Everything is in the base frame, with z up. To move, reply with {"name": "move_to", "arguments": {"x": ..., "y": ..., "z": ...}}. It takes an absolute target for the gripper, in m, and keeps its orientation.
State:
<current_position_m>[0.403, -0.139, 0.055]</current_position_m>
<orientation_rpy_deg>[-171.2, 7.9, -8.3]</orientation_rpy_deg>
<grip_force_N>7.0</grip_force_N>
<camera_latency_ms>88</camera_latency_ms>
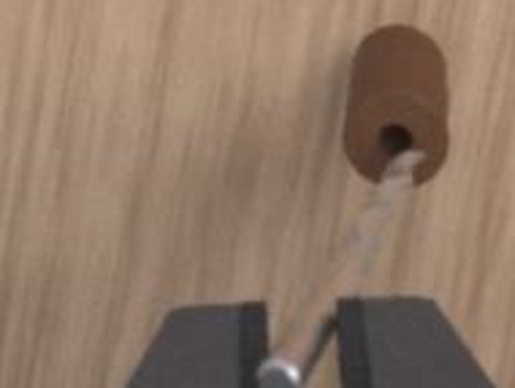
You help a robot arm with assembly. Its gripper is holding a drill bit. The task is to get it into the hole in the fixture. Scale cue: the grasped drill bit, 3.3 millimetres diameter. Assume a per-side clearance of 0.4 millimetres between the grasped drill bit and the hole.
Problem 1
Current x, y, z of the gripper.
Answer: [0.403, -0.139, 0.055]

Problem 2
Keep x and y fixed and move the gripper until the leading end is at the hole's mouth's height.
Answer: {"name": "move_to", "arguments": {"x": 0.403, "y": -0.139, "z": 0.055}}
